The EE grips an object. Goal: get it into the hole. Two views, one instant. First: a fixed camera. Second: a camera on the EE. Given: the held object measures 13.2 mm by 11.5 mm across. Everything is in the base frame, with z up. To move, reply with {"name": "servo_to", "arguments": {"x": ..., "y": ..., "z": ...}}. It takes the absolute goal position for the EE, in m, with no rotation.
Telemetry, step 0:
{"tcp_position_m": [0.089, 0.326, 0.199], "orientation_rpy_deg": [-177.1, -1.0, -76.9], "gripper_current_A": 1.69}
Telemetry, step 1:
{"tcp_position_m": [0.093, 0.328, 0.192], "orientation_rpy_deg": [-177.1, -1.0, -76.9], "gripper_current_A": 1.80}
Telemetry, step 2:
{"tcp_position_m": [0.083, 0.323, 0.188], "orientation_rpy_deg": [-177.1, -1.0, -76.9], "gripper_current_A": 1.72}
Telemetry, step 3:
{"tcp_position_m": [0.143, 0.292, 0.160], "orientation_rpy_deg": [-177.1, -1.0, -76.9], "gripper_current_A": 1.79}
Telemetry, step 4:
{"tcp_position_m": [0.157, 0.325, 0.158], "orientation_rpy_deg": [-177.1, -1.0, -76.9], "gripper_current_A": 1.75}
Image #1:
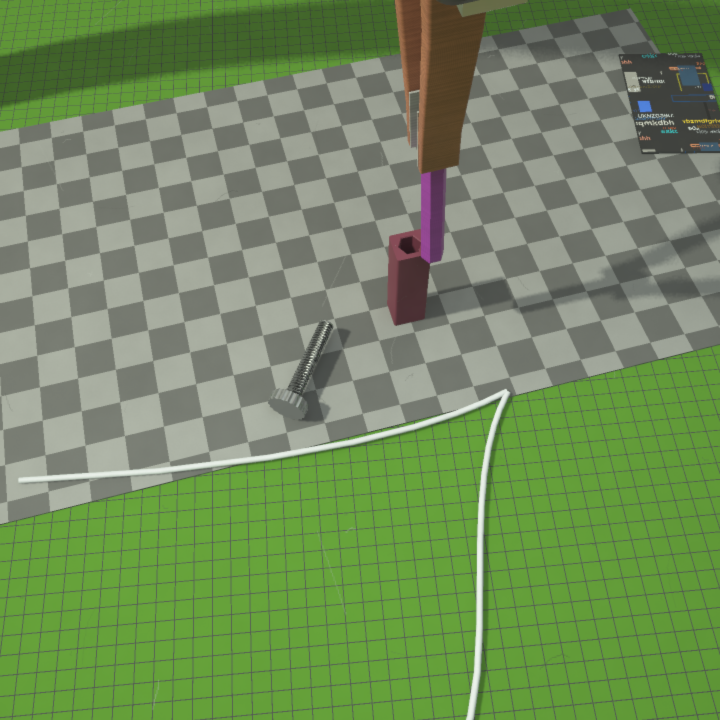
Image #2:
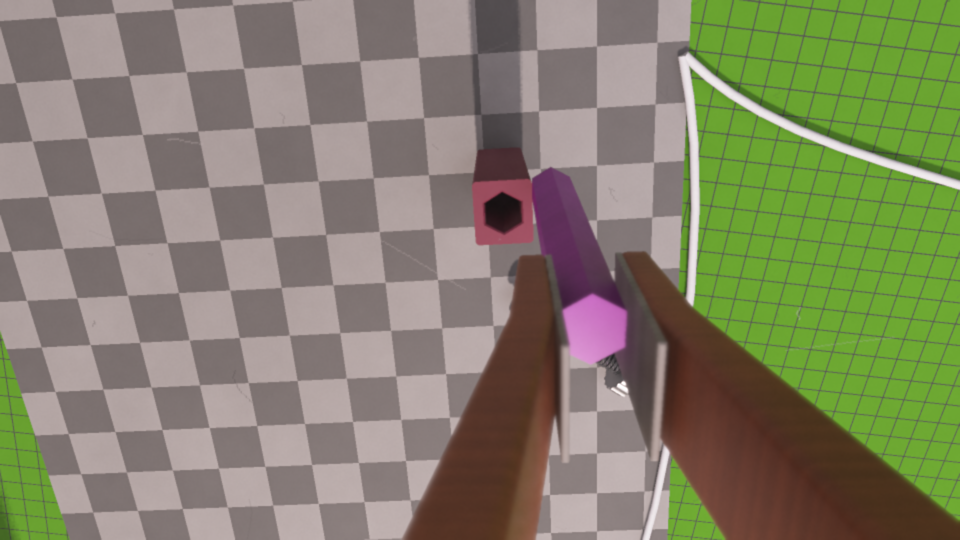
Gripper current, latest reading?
1.75 A
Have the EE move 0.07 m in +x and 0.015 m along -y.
{"name": "servo_to", "arguments": {"x": 0.227, "y": 0.310, "z": 0.158}}
